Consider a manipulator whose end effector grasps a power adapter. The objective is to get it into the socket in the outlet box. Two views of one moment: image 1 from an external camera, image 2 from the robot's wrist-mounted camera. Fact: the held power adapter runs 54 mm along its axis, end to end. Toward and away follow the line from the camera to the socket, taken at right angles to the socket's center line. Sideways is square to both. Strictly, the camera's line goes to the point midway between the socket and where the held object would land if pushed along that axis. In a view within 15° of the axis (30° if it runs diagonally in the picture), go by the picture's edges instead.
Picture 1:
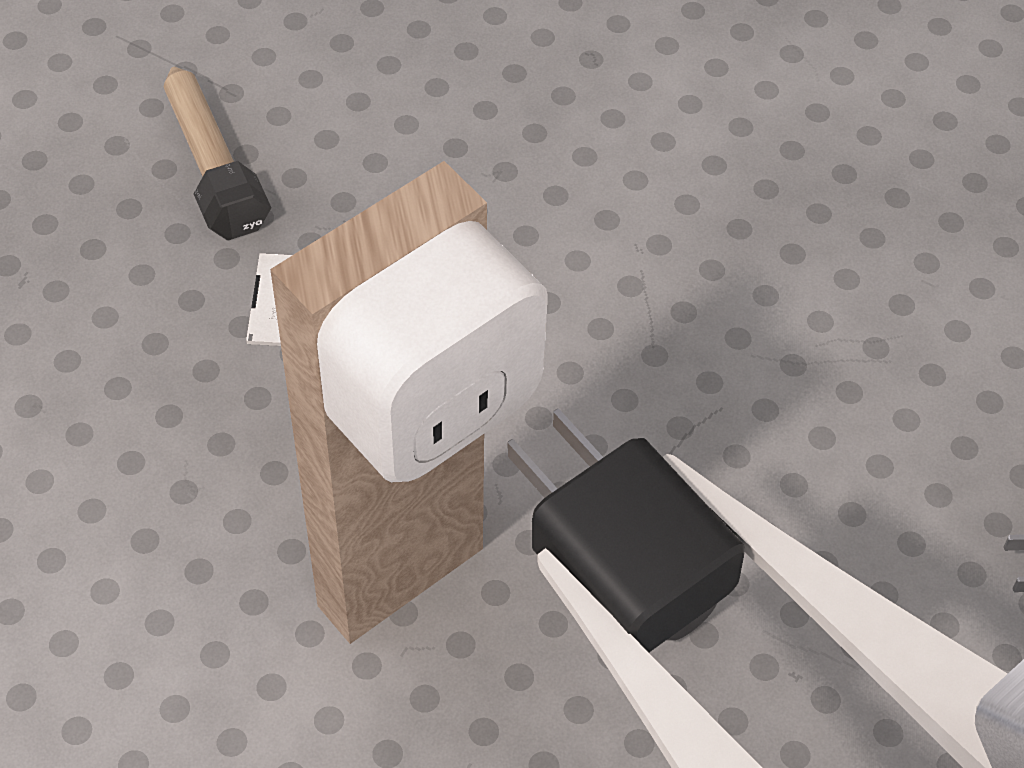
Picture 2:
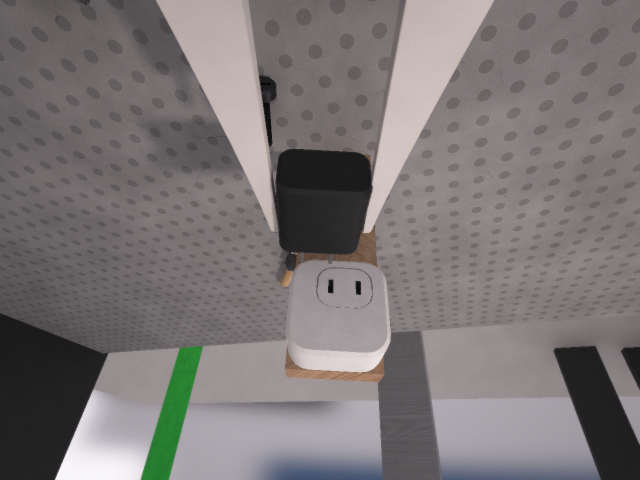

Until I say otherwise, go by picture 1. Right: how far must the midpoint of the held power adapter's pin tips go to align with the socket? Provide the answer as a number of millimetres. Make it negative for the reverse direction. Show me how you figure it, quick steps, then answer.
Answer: Tip at (532, 431), socket at (460, 417)
Gap along the axis ≈ 8.0 mm
Pushed straight in, it lands at (509, 407)
Its miss has a component of 41.7 px right
Scale that way ≈ 4.56 px/mm
Offset = 41.7 / 4.56 = 9.1 mm
Answer: -9.1
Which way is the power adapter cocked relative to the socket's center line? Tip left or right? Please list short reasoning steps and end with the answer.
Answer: Tip at (532, 431)
50 mm back along its center line: (677, 593)
If it were straight, that would be at (684, 588)
The difference has a component of 7.8 px left
At about 4.75 px/mm, that's 7.8 / 4.75 = 1.6 mm
Its rear end leans asin(1.6 / 50) = 2° that way, so its tip points right
Answer: Right
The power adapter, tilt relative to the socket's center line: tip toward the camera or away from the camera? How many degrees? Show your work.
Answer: If it were straight, the power adapter would be seen about 67° from end-on
It's seen about 66° from end-on
Its rear end leans 67 - 66 = 1° toward the camera, so its tip points away from the camera
Answer: Away, 1°
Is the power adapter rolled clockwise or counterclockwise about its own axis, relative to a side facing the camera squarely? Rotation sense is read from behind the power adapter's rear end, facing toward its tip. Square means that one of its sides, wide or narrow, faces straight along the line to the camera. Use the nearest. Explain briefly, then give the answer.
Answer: Across its tip, its midline runs from (506, 448) to (557, 414)
Square to the camera, that would run from (508, 452) to (556, 409)
So it's rolled about 20° clockwise
Answer: Clockwise
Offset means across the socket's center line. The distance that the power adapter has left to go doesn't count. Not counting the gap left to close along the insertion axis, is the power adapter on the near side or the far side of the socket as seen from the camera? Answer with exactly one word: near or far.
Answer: far
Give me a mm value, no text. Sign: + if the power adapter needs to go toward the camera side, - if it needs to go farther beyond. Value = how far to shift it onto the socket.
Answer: 14.3
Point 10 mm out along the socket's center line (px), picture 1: (489, 448)
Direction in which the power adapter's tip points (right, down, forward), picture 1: [-0.61, -0.67, 0.42]
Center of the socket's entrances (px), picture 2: (344, 286)
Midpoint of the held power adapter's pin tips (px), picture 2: (316, 258)
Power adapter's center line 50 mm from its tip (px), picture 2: (323, 177)
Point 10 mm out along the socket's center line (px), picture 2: (346, 276)
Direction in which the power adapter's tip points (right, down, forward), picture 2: [-0.06, 0.59, 0.81]
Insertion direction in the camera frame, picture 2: [-0.03, 0.59, 0.81]
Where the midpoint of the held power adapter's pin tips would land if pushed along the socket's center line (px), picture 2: (315, 267)
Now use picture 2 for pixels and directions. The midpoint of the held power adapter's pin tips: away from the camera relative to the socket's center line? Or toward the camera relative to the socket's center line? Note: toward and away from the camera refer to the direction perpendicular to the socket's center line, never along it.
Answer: Away
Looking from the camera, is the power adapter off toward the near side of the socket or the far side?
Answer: Far side
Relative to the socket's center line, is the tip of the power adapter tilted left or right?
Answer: Left
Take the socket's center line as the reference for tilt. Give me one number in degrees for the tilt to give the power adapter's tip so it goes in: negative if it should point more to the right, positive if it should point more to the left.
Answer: -2°
